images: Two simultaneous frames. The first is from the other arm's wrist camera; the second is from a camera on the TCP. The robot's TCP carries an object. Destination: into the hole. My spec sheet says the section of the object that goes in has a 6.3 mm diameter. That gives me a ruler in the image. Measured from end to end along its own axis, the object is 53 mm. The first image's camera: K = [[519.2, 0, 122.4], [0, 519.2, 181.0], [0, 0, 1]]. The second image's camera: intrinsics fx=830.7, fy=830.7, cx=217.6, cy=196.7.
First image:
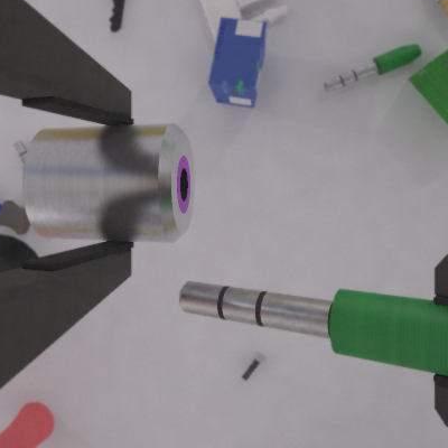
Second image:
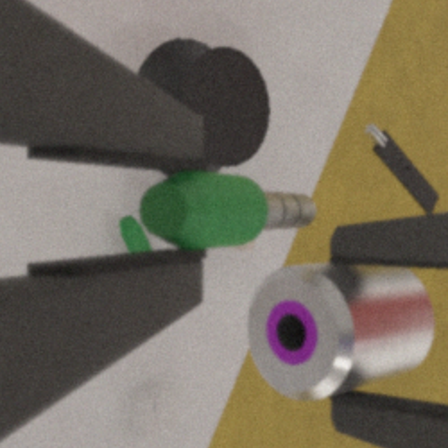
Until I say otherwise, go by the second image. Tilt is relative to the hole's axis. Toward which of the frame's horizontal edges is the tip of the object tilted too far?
Toward the top edge
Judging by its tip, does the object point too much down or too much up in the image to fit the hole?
up
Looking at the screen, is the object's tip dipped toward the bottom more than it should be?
No
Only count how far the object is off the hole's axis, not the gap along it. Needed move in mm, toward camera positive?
-6 mm
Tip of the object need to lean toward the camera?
Yes
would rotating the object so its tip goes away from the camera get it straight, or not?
no
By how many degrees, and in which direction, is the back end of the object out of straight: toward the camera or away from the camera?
18°, toward the camera
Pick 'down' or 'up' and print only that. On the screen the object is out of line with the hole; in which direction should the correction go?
down
